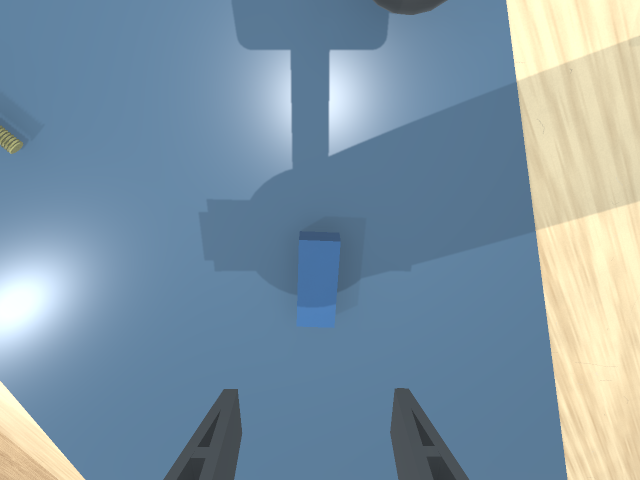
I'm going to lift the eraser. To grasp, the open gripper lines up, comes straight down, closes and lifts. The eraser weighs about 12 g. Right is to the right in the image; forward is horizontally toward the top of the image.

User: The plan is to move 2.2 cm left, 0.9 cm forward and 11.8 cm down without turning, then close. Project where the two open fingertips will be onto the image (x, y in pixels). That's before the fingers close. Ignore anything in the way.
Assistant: (236, 227) and (315, 227)

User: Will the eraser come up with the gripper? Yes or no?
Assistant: No

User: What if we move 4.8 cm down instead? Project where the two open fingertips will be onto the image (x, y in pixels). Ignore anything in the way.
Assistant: (261, 314) and (371, 314)

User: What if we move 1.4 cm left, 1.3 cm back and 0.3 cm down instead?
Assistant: (199, 436) and (342, 435)

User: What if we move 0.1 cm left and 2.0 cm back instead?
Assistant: (243, 460) and (385, 459)

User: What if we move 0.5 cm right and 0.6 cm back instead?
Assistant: (257, 426) and (406, 425)
